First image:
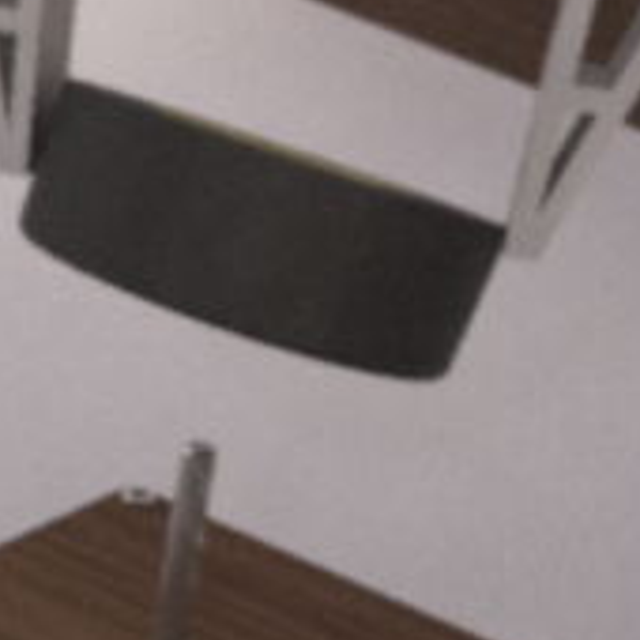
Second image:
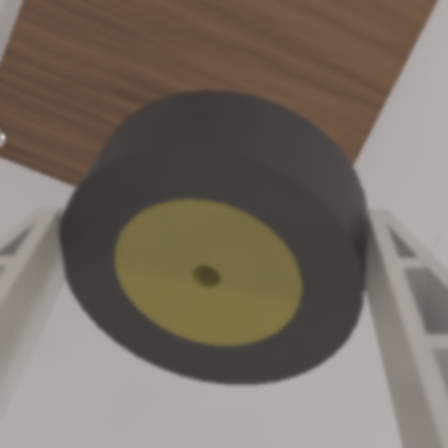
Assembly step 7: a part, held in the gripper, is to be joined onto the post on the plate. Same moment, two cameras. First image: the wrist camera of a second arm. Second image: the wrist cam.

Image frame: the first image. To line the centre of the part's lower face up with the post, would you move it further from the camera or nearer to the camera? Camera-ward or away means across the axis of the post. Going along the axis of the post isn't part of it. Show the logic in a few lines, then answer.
The first image: leading end at (228, 299), post at (200, 446)
The second image: leading end at (229, 207), post at (232, 154)
Let g be the gap along the axis, d the offset away from the first image's camera, and s the offset to the right in the first image
s ≈ 0.4 mm
In the first image it looks 18.1 mm out along the axis: 0.92 g + 0.4 d = 18.1
In the second image it looks 10.4 mm out along the axis: 0.4 g + 0.89 d + 0.21 s = 10.4
Solving: g = 18.2 mm, d = 3.4 mm
=> nearer

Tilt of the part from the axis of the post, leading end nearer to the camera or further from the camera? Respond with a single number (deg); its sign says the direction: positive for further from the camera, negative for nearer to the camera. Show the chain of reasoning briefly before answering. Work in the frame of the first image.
If it were straight, the part would be seen about 72° from end-on
It's seen about 83° from end-on
Its rear end leans 83 - 72 = 11° further from the camera, so its leading end points nearer to the camera
=> -11

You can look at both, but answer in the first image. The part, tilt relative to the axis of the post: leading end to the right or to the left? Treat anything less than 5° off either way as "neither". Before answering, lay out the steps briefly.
Leading end at (228, 299)
10 mm back along its center line: (258, 219)
If it were straight, that would be at (241, 218)
The difference has a component of 16.8 px to the right
At about 8.54 px/mm, that's 16.8 / 8.54 = 2.0 mm
Its rear end leans asin(2.0 / 10) = 12° that way, so its leading end points to the left
=> left
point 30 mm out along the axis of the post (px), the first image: (239, 211)
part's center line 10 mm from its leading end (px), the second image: (217, 243)
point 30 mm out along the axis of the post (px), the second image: (225, 221)
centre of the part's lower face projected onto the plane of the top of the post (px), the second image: (232, 168)
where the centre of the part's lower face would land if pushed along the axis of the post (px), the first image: (205, 436)

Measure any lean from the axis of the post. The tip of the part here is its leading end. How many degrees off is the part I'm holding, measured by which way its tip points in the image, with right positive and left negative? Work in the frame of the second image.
9°

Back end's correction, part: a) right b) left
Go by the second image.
a
